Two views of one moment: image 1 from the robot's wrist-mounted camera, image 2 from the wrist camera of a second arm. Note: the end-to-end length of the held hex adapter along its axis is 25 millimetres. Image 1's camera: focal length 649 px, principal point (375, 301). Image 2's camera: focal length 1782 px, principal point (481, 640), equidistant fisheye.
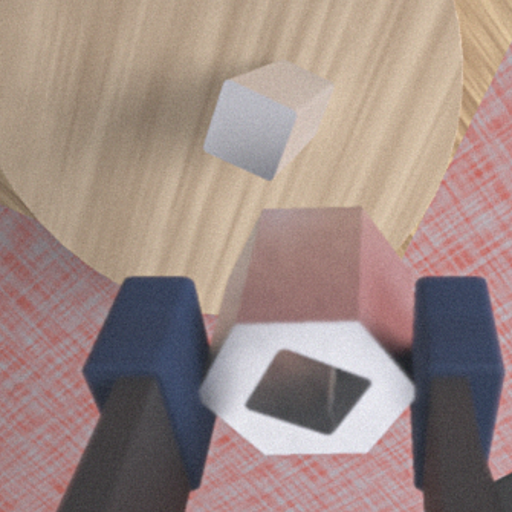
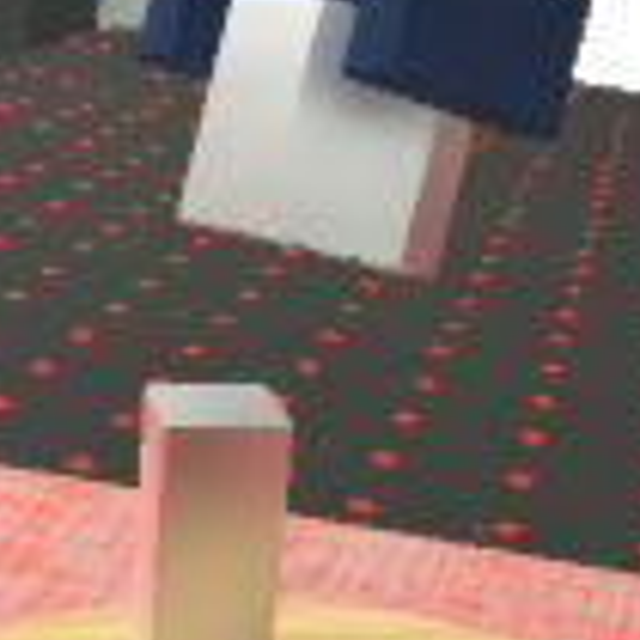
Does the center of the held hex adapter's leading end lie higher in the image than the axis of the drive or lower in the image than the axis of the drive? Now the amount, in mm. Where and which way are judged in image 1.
20 mm lower
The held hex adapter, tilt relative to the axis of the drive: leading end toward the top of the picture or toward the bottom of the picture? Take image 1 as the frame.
Up
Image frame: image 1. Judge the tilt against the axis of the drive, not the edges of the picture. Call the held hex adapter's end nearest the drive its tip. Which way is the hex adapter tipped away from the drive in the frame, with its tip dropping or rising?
rising
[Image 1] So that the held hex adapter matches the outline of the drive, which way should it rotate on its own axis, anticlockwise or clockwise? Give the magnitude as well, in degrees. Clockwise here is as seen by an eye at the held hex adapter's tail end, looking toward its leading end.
5 degrees anticlockwise
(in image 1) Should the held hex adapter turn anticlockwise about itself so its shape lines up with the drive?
Yes
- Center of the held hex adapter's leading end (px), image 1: (319, 274)
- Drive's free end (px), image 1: (249, 131)
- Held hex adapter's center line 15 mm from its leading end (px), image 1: (313, 339)
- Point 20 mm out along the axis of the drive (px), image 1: (208, 159)
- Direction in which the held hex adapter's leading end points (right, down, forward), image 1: [0.00, -0.65, 0.76]
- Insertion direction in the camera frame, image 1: [0.10, -0.42, 0.90]
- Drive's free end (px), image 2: (217, 405)
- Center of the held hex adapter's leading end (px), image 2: (307, 250)
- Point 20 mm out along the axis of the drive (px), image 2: (233, 206)
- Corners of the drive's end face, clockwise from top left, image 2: (143, 385), (266, 385), (295, 426), (164, 427)
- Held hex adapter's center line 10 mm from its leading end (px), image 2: (329, 161)
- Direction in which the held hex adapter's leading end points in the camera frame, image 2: [-0.24, 0.96, 0.17]
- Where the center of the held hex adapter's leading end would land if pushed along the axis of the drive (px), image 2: (298, 346)
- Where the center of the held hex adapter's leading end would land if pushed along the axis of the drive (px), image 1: (331, 250)
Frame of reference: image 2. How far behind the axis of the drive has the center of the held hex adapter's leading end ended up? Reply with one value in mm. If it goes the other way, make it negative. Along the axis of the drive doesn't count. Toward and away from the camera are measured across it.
23
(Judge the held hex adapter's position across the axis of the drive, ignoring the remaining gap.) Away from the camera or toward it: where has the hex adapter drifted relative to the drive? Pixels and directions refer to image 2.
Away from it
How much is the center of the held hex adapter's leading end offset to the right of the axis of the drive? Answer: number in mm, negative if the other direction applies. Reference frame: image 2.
8
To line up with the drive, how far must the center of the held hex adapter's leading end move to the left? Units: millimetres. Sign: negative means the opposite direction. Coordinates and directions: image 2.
8
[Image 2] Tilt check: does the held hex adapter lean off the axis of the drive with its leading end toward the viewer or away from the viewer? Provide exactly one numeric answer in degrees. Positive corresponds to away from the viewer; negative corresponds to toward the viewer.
-14
